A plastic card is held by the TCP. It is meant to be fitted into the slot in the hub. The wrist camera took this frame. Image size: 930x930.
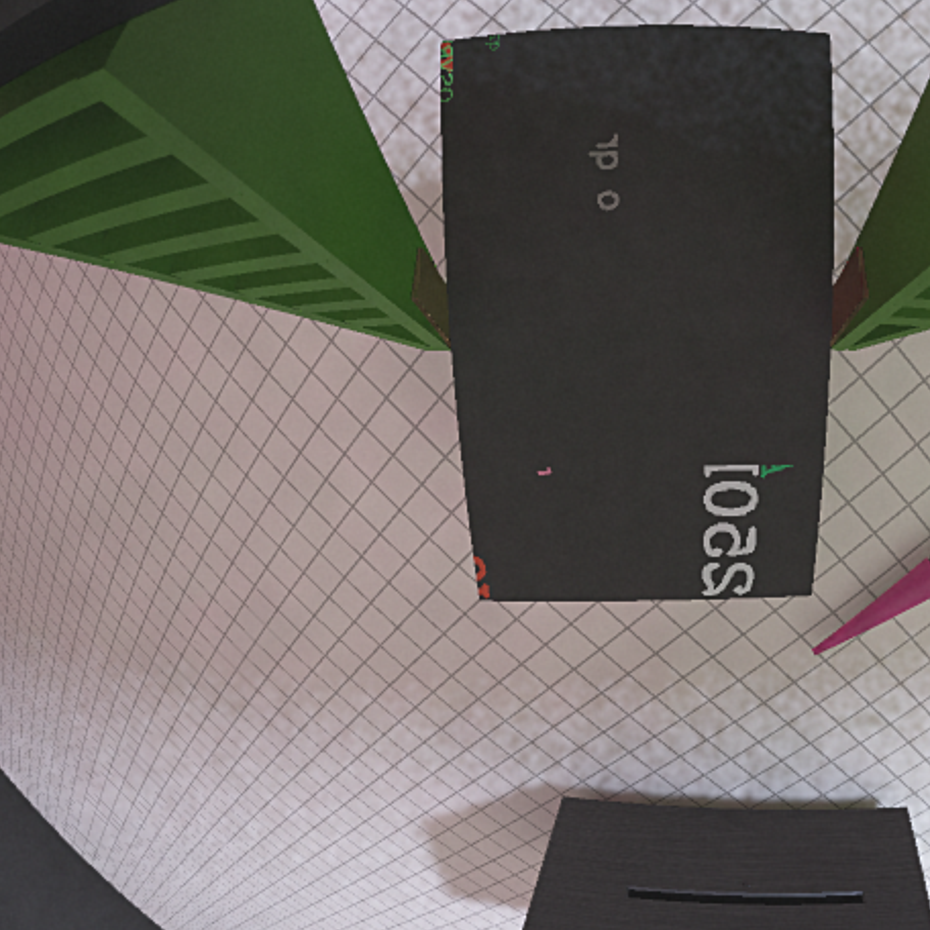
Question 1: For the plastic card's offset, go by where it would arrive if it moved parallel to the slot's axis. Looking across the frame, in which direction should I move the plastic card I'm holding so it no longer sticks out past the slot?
To the right.

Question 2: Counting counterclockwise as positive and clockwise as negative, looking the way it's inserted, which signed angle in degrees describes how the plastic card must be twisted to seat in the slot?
-7°

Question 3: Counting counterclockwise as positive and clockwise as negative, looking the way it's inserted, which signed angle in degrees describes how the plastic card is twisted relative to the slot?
7°
